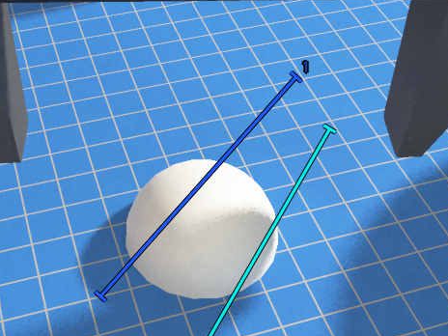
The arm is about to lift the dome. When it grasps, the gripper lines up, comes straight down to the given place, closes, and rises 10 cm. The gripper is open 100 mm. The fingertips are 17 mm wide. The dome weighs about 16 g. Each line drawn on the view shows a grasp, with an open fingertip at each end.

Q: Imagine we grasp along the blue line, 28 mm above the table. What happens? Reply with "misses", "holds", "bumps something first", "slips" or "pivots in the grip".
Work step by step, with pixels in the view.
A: Open fingertips: (100, 296) and (296, 76)
Way in: clear.
Between the pads: nothing. They close 5 mm short of it.
Answer: misses
